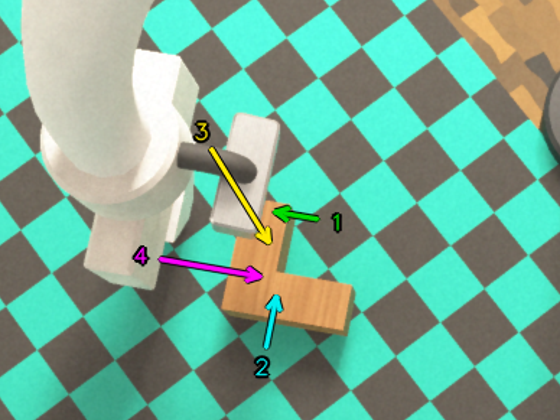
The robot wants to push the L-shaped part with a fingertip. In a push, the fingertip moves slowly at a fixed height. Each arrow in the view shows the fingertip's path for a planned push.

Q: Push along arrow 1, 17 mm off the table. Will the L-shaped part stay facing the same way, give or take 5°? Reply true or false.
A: false
